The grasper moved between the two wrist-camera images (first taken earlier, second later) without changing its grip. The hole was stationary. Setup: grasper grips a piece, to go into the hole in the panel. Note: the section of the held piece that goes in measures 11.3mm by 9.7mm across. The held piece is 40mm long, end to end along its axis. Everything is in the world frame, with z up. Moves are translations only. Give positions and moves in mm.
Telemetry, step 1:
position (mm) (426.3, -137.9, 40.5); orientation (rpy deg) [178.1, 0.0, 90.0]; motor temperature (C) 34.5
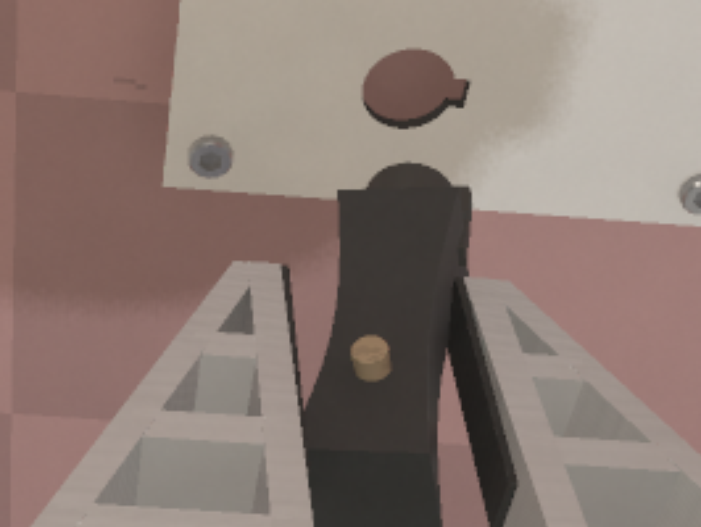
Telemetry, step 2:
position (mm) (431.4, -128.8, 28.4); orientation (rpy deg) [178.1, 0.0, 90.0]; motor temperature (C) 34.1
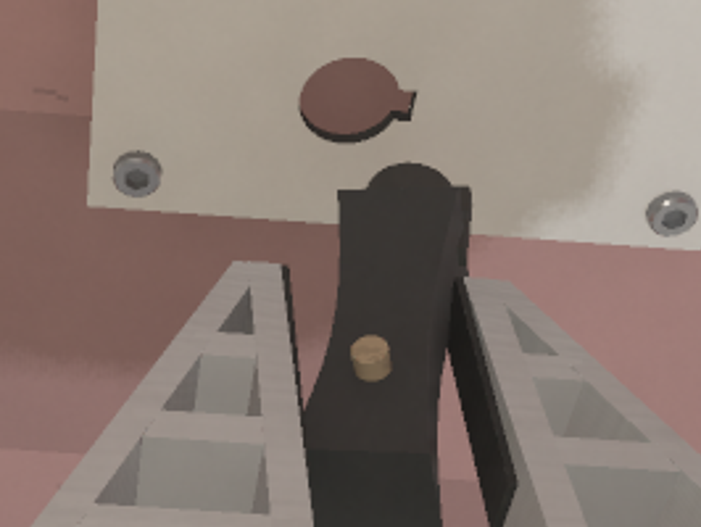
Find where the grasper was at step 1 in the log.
(426.3, -137.9, 40.5)

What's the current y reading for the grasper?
-128.8 mm

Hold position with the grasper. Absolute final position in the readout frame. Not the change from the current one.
(431.4, -128.8, 28.4)
